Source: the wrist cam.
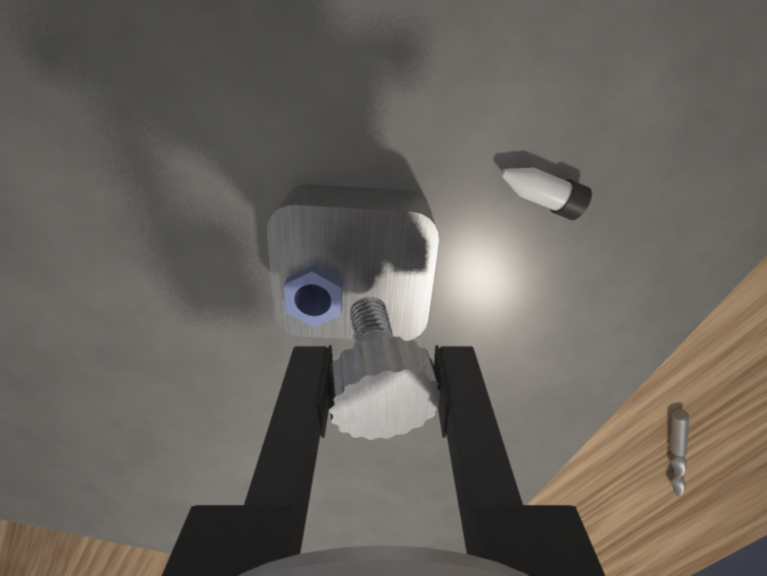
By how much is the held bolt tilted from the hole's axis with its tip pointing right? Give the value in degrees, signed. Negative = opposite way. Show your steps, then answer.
Tip at [367, 310]
30 mm back along its center line: [378, 364]
If it were straight, that would be at [364, 354]
The difference has a component of 15.9 px right
At about 2.73 px/mm, that's 15.9 / 2.73 = 5.8 mm
Its tail end leans asin(5.8 / 30) = 11° that way, so its tip points left
=> -11
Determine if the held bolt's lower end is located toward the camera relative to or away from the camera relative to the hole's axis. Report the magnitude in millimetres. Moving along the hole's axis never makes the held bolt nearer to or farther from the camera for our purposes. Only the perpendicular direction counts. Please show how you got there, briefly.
Tip at [367, 310], hole at [312, 300]
Gap along the axis ≈ 7.9 mm
Pushed straight in, it lands at [368, 300]
Its miss has a component of 9.7 px toward the camera
Scale that way ≈ 1.93 px/mm
Offset = 9.7 / 1.93 = 5.0 mm
=> 5.0 mm toward
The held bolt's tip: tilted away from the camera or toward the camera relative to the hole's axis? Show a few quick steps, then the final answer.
Tip at [367, 310]
30 mm back along its center line: [378, 364]
If it were straight, that would be at [364, 354]
The difference has a component of 8.9 px away from the camera
At about 2.17 px/mm, that's 8.9 / 2.17 = 4.1 mm
Its tail end leans asin(4.1 / 30) = 8° that way, so its tip points toward the camera
=> toward
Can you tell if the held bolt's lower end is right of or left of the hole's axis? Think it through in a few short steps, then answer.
Tip at [367, 310], hole at [312, 300]
Gap along the axis ≈ 7.9 mm
Pushed straight in, it lands at [368, 300]
Its miss has a component of 54.6 px right
Scale that way ≈ 2.27 px/mm
Offset = 54.6 / 2.27 = 24.1 mm
=> right
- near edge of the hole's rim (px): [315, 284]
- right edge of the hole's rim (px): [331, 303]
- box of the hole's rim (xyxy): [294, 284, 331, 316]
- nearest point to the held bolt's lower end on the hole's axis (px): [310, 310]
